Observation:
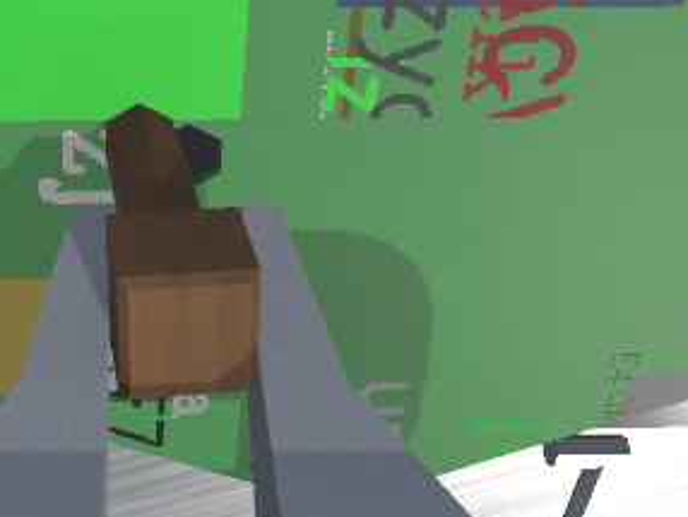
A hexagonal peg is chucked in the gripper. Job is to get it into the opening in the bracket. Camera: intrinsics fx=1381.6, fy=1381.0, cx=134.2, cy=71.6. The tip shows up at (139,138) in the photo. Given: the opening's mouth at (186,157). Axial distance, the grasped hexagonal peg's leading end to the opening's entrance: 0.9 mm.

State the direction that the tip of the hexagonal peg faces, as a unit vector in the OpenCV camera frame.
[-0.10, -0.37, 0.92]
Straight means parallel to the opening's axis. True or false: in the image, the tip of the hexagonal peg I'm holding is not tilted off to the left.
False
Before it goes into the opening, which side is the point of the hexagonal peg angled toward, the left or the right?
It's angled toward the left.
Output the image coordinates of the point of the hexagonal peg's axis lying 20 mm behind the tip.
(156,208)
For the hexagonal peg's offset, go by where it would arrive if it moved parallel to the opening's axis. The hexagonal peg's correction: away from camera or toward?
Away from the camera.
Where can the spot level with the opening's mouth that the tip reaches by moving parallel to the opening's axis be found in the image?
(138,134)
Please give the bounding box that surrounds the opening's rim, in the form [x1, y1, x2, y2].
[151, 125, 222, 188]
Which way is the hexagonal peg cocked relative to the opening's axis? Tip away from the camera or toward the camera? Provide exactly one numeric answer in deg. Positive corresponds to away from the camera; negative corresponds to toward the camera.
+8
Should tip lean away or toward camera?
toward
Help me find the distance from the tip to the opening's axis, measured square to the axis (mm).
7.5 mm
